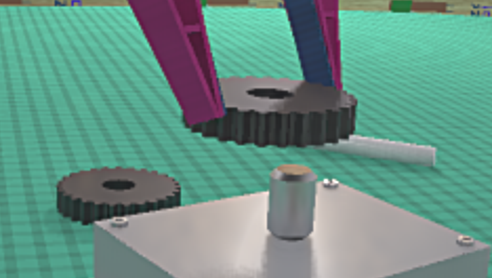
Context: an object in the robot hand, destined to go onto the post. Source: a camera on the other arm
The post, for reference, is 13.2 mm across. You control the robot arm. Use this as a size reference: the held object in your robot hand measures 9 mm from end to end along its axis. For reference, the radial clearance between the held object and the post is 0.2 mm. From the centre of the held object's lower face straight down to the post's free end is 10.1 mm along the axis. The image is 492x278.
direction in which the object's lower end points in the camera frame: [-0.07, 0.96, 0.29]
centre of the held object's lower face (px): [268, 125]
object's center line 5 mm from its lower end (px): [269, 107]
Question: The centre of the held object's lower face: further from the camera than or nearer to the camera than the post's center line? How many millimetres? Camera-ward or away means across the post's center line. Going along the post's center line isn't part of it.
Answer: further, 8 mm
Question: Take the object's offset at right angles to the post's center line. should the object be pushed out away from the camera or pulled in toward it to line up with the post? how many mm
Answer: pulled in toward the camera, 8 mm
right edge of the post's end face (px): [311, 170]
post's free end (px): [293, 169]
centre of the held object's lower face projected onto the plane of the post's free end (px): [266, 159]
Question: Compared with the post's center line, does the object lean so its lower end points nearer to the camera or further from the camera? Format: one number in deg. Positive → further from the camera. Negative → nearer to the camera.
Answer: 0
